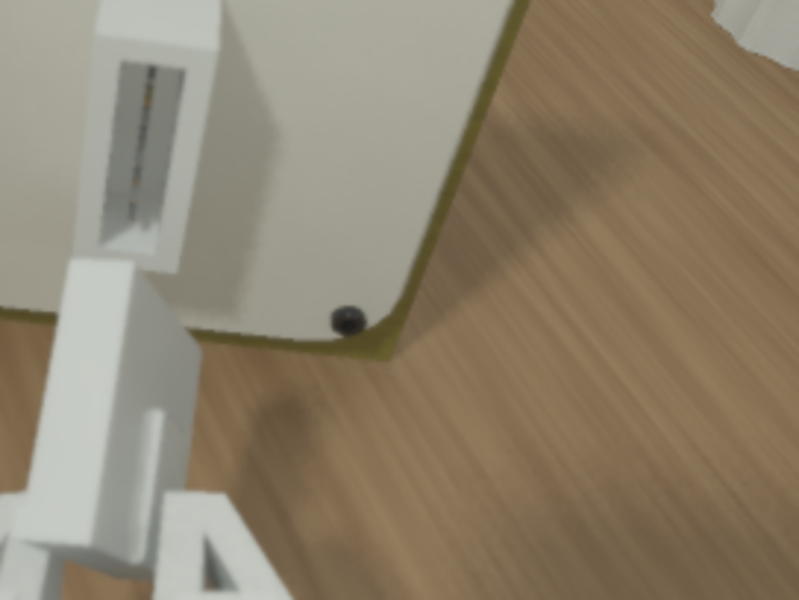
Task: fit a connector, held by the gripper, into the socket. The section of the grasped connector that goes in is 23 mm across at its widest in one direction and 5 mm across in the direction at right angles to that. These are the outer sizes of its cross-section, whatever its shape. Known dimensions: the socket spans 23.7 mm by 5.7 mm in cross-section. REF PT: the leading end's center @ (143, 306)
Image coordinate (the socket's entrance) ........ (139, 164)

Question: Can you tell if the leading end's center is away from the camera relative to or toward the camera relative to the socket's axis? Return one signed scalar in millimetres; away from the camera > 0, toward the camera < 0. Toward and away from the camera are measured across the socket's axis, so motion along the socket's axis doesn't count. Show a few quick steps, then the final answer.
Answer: Leading end at (143, 306), socket at (139, 164)
Gap along the axis ≈ 15.3 mm
Pushed straight in, it lands at (156, 179)
Its miss has a component of 13.6 px away from the camera
Scale that way ≈ 7.85 px/mm
Offset = 13.6 / 7.85 = 1.7 mm
=> +1.7
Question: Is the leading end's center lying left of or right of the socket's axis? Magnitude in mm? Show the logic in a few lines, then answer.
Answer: Leading end at (143, 306), socket at (139, 164)
Gap along the axis ≈ 15.3 mm
Pushed straight in, it lands at (156, 179)
Its miss has a component of 18.5 px right
Scale that way ≈ 10.78 px/mm
Offset = 18.5 / 10.78 = 1.7 mm
=> 1.7 mm right
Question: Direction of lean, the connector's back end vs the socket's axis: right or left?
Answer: left
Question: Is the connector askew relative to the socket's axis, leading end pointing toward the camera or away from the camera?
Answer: toward
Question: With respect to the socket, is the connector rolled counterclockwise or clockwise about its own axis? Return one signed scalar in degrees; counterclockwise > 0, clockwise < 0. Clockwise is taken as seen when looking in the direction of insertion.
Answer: +19
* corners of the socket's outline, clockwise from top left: (120, 59), (186, 68), (155, 254), (98, 248)
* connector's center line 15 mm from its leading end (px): (115, 493)
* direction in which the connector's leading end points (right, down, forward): [0.10, -0.88, 0.46]
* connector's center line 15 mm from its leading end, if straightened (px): (126, 464)
